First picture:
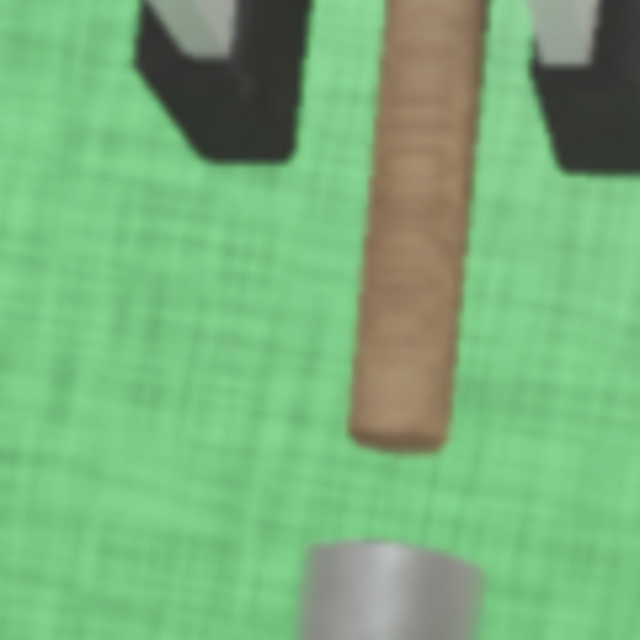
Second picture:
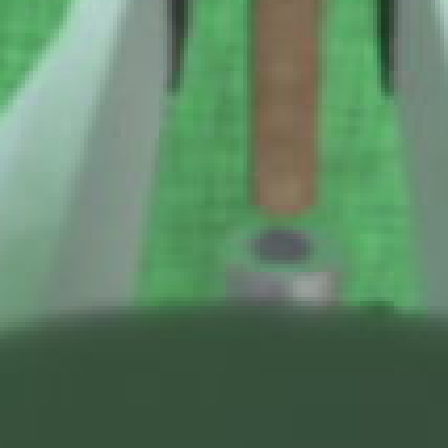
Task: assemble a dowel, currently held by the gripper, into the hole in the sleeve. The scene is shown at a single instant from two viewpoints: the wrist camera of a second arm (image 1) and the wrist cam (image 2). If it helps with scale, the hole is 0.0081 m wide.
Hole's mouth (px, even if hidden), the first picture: (396,560)
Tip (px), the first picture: (397,448)
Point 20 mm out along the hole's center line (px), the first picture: (429,297)
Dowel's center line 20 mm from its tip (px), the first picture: (423,166)
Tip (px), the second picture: (281,202)
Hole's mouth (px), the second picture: (280,245)
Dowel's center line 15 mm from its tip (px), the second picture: (283,82)
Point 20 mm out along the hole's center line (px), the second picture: (285,82)
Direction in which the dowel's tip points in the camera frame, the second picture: [-0.02, 0.88, 0.48]
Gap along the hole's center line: 7.4 mm
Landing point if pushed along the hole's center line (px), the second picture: (279,262)
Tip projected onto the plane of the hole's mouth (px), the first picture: (384,547)

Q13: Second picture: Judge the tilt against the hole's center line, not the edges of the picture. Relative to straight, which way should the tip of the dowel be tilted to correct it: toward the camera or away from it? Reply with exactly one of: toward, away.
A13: toward

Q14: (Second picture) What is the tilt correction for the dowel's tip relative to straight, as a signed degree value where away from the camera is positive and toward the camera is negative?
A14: -6°

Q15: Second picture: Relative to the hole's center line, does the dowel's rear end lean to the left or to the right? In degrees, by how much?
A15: Left, 1 deg

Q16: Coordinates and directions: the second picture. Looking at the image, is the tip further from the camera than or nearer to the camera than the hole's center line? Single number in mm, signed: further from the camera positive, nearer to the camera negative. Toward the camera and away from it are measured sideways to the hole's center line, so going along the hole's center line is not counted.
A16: -4.1

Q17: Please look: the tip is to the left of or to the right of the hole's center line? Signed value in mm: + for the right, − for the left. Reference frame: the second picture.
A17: -0.1

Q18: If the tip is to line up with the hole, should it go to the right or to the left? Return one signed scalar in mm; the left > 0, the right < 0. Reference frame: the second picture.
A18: -0.1

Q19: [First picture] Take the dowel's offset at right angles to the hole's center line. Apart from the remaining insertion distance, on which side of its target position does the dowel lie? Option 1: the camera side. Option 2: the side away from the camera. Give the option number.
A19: 1

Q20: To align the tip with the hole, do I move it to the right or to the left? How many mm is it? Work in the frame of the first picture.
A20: Right, 1.0 mm
